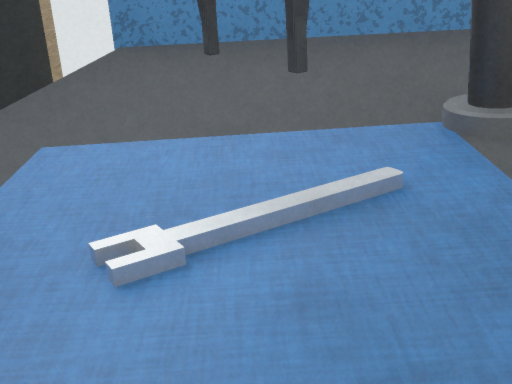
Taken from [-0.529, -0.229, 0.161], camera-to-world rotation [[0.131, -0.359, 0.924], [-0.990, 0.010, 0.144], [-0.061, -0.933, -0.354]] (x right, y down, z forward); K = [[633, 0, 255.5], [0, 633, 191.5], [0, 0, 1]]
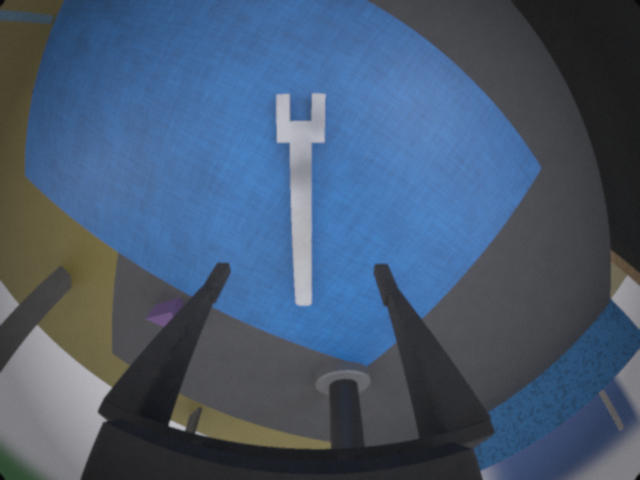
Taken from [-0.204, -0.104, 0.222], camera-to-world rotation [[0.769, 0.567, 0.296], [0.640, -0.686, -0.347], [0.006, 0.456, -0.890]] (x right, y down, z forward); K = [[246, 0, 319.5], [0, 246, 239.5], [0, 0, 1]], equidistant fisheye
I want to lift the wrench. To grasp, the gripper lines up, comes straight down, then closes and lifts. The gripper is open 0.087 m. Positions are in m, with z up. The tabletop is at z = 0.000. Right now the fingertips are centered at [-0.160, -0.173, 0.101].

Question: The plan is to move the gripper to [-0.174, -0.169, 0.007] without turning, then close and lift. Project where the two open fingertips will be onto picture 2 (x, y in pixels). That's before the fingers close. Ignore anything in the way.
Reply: [251, 201] and [345, 200]

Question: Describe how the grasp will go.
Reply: It's held firmly, and lifts cleanly.

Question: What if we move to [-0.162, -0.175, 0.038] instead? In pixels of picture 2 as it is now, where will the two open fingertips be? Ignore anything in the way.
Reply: [251, 226] and [355, 226]

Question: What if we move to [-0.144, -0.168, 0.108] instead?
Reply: [255, 283] and [400, 283]
